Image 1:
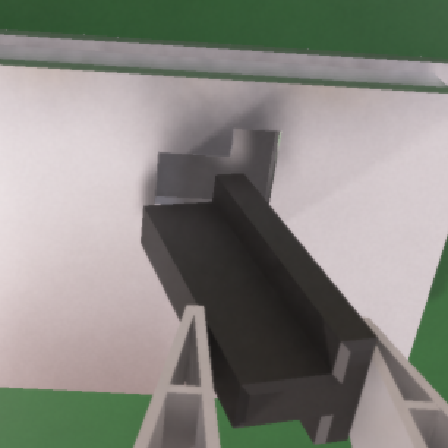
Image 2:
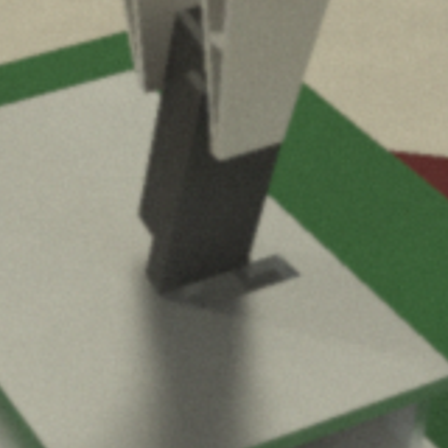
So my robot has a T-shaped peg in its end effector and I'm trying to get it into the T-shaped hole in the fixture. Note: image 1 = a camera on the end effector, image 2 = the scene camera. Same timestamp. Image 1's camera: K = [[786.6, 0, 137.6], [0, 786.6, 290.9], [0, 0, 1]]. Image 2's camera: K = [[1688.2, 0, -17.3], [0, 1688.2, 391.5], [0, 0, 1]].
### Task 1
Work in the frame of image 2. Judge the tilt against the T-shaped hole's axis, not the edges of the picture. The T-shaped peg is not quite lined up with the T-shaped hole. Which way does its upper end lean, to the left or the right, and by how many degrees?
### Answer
To the right, 7°
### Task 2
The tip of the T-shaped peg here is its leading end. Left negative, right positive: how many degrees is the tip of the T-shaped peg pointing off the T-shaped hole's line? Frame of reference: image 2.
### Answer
-7°
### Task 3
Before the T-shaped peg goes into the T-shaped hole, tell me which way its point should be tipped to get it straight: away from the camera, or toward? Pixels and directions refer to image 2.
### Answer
Toward
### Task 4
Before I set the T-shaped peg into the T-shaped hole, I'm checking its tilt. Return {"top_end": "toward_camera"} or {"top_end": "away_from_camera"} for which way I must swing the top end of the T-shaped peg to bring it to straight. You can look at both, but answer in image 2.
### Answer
{"top_end": "away_from_camera"}
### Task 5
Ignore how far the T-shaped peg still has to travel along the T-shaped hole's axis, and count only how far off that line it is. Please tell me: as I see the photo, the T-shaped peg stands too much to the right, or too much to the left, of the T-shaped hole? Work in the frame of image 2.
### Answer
Too much to the left
